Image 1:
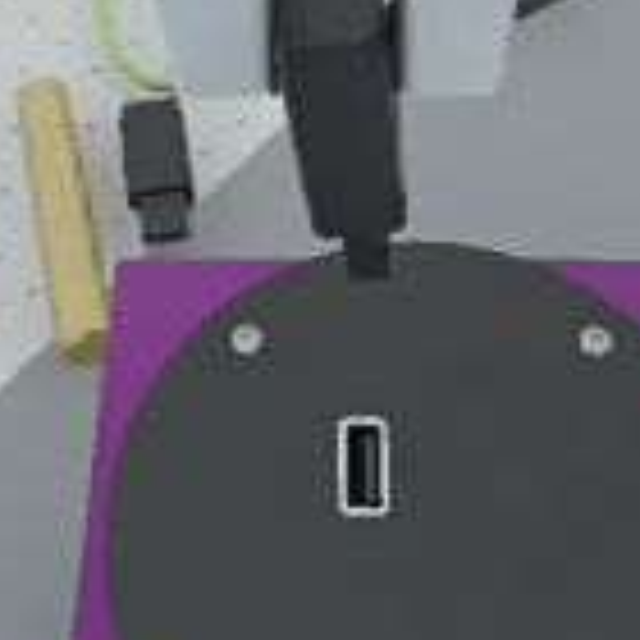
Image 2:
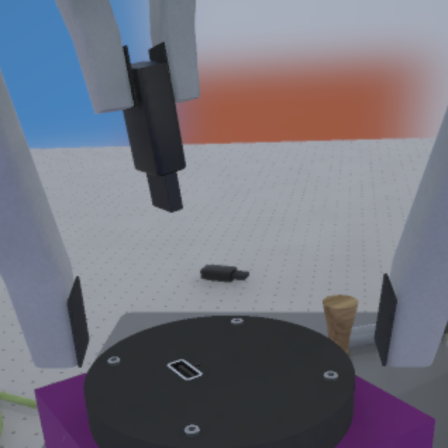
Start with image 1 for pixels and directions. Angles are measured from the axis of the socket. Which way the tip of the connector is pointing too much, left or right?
It points too much to the right.
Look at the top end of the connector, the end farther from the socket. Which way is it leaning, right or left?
Left
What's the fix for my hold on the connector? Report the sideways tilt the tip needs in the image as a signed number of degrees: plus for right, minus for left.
-6°
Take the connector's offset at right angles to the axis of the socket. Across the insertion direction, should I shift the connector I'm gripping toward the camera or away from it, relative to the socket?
I should shift it toward the camera.
